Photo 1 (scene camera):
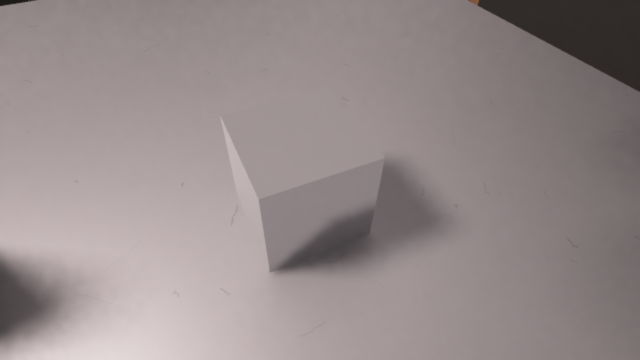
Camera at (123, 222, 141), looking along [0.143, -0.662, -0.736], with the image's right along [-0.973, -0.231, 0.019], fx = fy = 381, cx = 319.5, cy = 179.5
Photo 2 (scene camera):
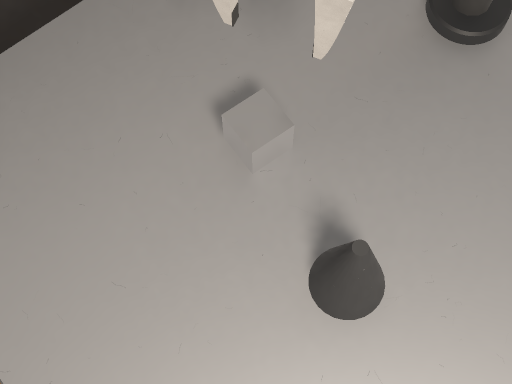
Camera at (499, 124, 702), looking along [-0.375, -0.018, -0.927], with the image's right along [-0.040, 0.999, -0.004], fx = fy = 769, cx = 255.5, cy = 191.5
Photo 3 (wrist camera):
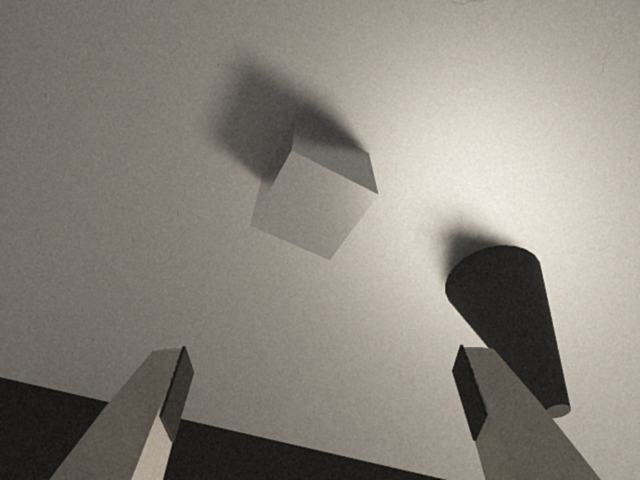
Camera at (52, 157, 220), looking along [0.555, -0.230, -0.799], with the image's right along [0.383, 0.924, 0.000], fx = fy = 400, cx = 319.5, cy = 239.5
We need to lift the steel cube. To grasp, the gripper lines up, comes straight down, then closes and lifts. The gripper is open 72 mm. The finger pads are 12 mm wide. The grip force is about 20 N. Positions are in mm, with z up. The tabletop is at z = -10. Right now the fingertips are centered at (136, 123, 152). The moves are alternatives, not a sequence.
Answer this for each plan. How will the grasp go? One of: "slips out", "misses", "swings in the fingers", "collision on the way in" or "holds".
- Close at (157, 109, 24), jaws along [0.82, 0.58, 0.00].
holds
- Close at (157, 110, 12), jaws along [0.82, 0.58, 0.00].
holds
